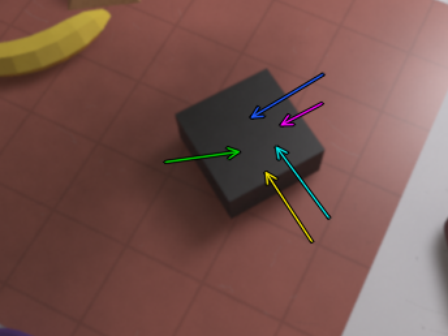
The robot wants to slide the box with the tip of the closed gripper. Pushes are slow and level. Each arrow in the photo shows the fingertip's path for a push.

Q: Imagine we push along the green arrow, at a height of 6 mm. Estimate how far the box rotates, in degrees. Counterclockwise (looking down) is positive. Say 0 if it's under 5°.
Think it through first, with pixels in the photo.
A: The push goes from (165, 162) to (238, 151).
In the photo, it goes mostly right.
The center of mass is at (249, 143). Projected to the push's height, it's at (249, 150).
The push's line passes through the center of mass.
Pushing right, through the center of mass, slides it with almost no turn.
Answer: 0
